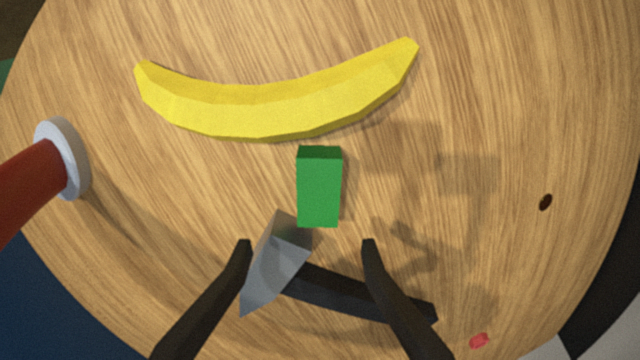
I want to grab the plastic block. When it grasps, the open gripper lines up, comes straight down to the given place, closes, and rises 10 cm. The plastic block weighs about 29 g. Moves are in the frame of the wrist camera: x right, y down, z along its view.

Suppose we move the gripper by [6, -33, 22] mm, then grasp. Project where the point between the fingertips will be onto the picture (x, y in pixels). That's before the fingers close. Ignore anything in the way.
[316, 188]

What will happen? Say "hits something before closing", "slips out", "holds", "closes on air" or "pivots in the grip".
holds

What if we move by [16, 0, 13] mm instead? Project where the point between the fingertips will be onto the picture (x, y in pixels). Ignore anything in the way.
[333, 242]

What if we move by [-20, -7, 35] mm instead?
[280, 224]

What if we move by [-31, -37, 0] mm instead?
[251, 182]

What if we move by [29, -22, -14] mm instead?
[360, 214]

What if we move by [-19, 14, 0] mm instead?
[273, 270]

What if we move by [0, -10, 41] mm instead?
[308, 219]

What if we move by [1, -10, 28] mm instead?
[308, 222]

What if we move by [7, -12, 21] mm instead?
[318, 221]
